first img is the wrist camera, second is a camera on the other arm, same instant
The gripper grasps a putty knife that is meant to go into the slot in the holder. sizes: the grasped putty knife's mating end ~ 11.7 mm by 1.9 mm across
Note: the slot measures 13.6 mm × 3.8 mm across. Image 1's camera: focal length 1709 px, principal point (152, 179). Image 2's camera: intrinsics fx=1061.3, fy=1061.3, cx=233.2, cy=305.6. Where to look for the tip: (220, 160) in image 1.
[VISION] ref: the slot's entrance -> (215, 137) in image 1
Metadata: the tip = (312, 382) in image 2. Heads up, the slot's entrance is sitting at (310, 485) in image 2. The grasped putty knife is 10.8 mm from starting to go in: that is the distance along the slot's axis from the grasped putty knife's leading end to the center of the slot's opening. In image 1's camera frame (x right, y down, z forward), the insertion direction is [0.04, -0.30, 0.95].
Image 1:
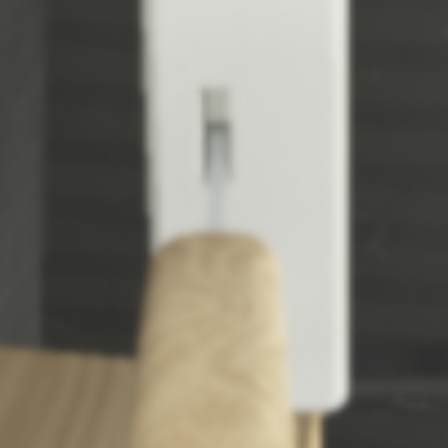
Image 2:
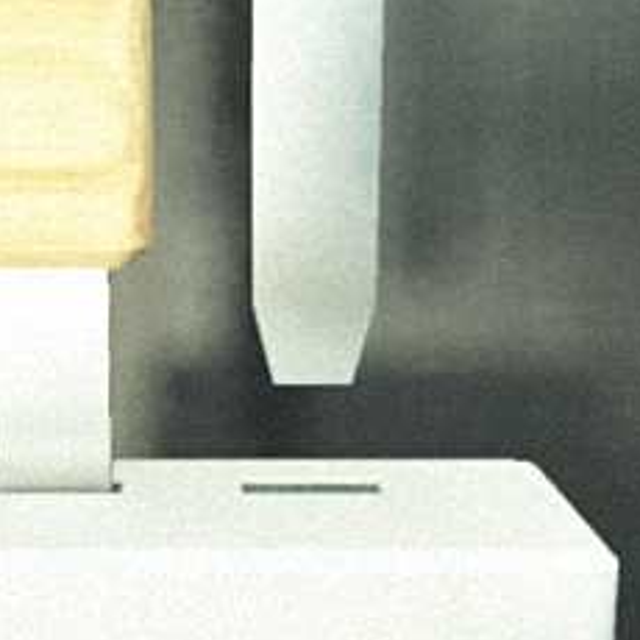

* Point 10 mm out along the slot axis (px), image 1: (215, 158)
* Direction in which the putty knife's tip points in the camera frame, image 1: [0.05, -0.30, 0.95]
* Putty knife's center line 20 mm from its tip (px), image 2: (315, 175)
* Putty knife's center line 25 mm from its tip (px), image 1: (218, 222)
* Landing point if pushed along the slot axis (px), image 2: (310, 488)
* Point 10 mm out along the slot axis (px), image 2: (311, 388)
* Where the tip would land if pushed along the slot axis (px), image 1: (220, 137)
